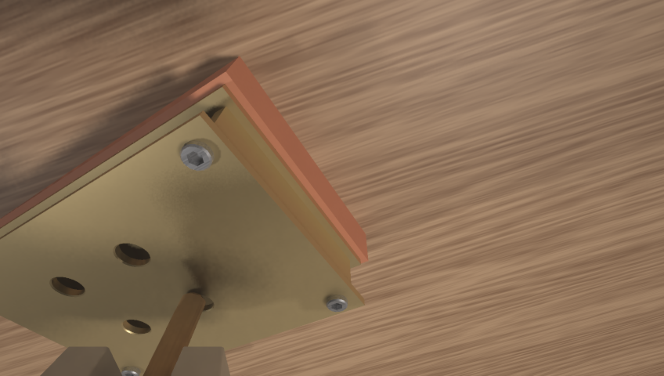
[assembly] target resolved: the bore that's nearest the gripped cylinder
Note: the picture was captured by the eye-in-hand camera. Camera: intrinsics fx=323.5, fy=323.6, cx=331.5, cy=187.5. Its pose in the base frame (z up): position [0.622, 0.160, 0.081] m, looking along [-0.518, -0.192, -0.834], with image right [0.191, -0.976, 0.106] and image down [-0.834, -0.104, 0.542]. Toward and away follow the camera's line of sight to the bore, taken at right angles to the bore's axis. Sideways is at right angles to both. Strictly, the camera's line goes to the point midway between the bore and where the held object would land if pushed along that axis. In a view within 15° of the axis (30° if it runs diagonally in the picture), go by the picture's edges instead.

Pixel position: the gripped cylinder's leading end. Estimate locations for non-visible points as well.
[195, 297]
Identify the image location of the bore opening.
[198, 303]
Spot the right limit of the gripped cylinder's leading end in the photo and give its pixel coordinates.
[203, 299]
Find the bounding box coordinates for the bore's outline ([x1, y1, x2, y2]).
[183, 294, 212, 311]
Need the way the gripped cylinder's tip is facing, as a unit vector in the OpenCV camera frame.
[0.05, -0.59, 0.81]
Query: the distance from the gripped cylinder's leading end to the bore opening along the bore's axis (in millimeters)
0.3 mm
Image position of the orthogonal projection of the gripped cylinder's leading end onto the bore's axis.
[197, 304]
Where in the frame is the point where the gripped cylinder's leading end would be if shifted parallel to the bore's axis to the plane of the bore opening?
[195, 296]
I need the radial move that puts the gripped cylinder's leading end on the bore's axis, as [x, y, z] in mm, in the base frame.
[-2.9, -0.6, -0.2]
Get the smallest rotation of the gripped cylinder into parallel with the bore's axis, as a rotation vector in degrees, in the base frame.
[3, 0, 0]
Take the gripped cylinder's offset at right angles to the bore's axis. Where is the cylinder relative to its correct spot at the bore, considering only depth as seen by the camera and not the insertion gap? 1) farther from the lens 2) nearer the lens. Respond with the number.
2
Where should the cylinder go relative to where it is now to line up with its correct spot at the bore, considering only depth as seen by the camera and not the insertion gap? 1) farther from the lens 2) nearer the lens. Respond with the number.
1
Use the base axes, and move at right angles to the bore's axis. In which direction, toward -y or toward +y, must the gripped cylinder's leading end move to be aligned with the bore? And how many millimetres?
-y, 0.6 mm
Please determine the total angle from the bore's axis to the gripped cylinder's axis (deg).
3°
